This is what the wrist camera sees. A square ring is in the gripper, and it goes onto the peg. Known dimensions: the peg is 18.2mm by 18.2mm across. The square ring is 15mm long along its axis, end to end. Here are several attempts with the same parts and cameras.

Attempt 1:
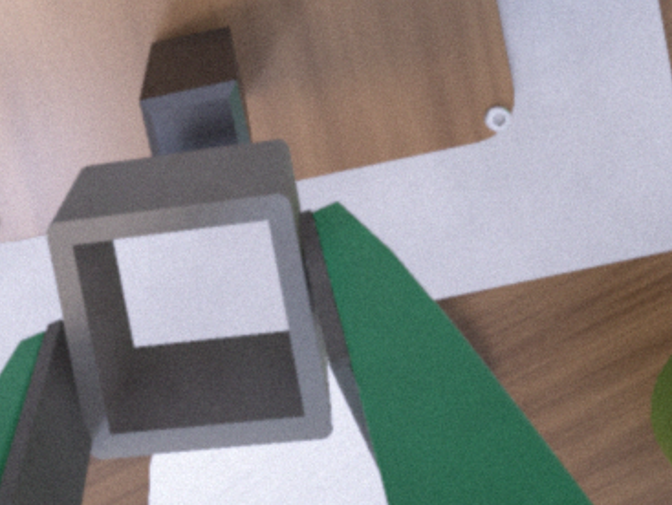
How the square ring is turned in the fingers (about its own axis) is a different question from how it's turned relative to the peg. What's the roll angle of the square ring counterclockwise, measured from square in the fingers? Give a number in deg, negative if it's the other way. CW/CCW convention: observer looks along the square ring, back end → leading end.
-14
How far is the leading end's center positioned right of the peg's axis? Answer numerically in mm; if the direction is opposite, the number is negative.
0.6
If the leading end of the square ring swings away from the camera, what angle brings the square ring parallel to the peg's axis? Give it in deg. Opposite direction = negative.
-1
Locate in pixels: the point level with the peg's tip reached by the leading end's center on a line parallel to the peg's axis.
(201, 155)

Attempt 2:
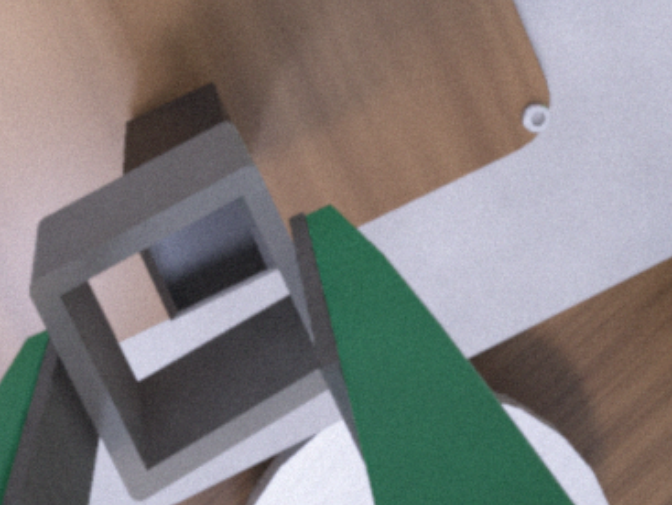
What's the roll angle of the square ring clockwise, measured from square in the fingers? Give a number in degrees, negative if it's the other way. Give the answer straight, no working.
0
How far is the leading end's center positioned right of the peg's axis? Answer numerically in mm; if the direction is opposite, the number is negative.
-3.6
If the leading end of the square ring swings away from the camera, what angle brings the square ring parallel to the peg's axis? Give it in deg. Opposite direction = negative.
-1
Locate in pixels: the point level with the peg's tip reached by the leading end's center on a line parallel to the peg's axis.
(178, 252)

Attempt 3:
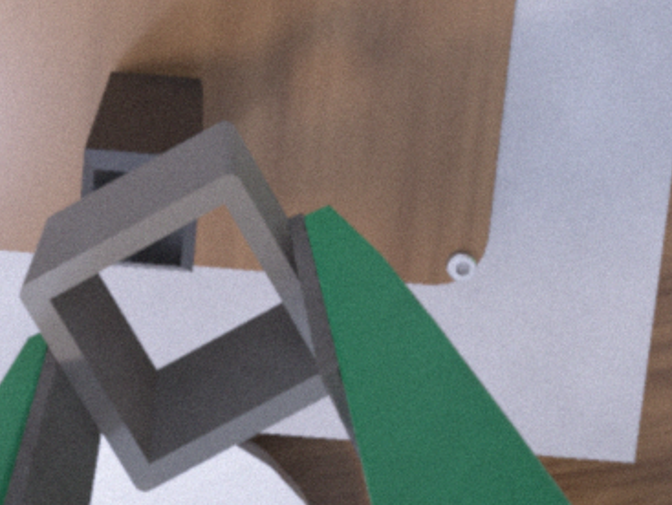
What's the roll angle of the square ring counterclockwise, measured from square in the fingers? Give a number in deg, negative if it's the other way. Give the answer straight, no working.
5
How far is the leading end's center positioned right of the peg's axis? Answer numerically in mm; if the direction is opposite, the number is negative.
7.9
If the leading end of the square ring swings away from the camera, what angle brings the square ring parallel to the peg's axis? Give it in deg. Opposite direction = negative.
0
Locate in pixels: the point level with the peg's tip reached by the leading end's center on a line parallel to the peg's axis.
(189, 226)

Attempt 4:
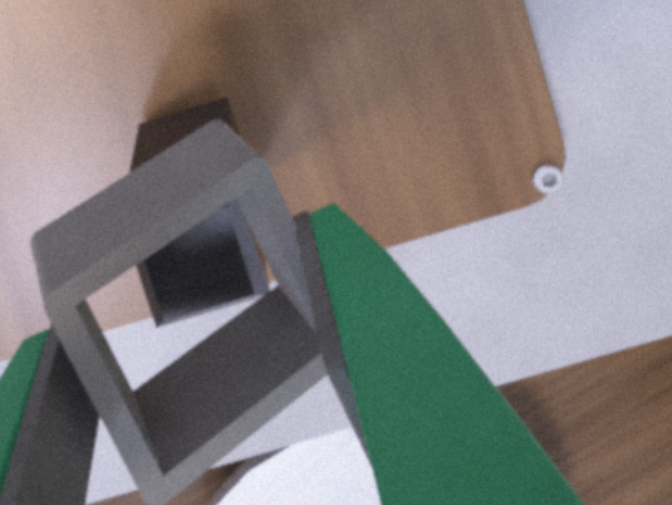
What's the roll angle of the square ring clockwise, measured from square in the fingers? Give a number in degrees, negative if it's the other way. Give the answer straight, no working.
1
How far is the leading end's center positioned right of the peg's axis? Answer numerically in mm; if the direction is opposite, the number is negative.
-3.3
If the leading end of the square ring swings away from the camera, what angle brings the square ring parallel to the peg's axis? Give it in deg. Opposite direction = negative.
-6
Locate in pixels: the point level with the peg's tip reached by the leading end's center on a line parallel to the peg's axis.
(174, 238)

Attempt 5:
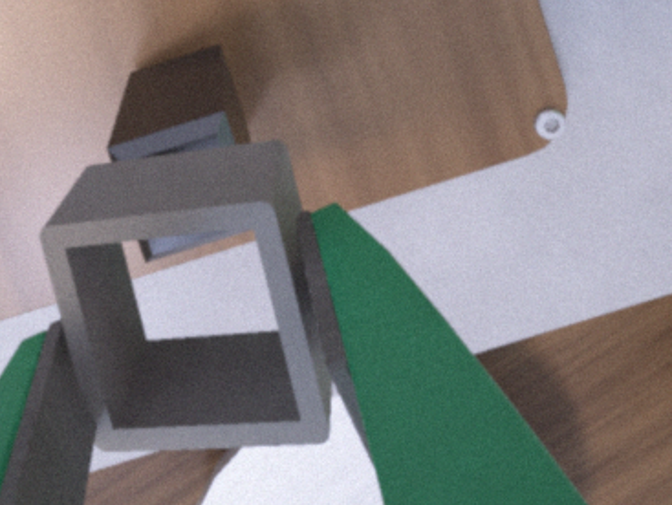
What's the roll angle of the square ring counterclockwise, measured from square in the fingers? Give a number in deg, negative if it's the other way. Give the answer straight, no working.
-11
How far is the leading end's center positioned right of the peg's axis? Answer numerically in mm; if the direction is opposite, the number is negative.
3.4
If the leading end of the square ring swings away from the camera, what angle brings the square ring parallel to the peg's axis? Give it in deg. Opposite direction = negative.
4
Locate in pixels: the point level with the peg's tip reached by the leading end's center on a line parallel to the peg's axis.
(206, 239)

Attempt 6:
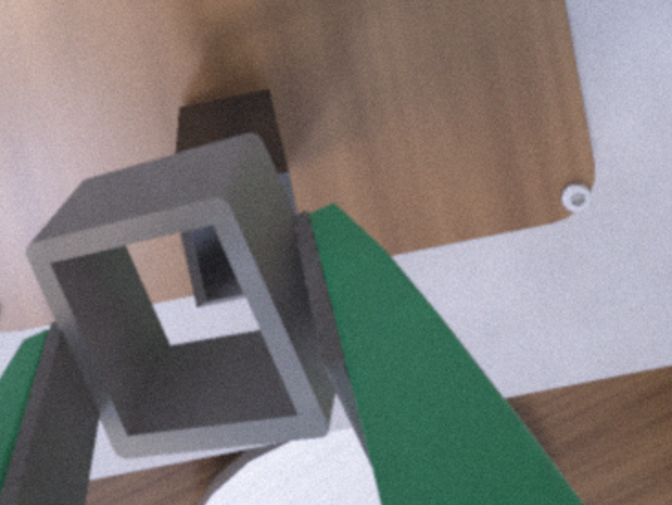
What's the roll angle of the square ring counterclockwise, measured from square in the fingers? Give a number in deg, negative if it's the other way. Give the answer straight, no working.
-1
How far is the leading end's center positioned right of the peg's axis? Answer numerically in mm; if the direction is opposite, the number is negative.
-5.2
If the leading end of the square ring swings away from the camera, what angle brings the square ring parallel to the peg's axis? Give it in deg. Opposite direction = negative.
4
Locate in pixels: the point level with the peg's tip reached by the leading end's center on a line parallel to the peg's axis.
(207, 224)

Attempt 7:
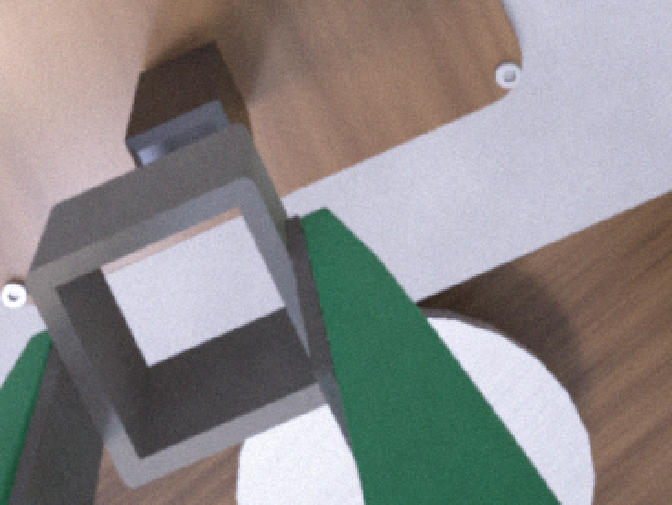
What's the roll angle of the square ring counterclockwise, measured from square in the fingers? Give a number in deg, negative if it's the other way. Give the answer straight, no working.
0
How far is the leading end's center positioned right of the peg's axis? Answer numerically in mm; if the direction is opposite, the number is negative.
0.0
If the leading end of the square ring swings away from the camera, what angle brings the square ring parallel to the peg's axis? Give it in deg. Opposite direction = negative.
0
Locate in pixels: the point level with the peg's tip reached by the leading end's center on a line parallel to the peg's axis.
(192, 171)

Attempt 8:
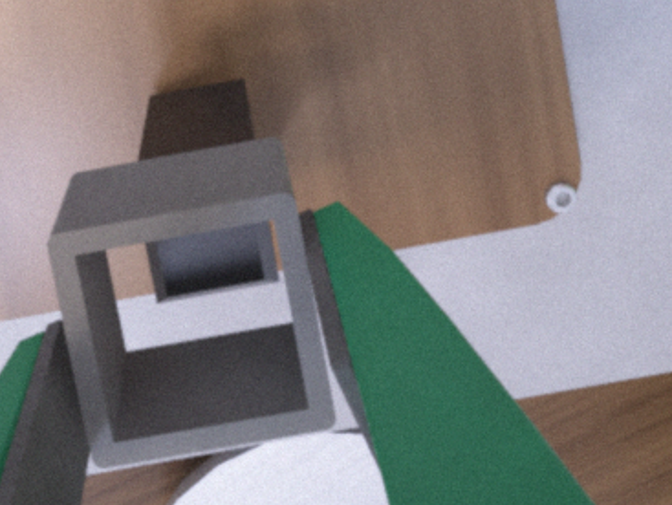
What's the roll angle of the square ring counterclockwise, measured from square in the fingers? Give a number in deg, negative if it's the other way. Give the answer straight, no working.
-14
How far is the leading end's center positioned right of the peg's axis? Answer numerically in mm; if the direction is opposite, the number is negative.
-1.8
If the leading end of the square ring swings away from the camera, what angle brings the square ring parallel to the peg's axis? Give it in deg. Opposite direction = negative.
0
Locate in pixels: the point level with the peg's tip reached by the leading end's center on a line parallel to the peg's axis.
(194, 249)
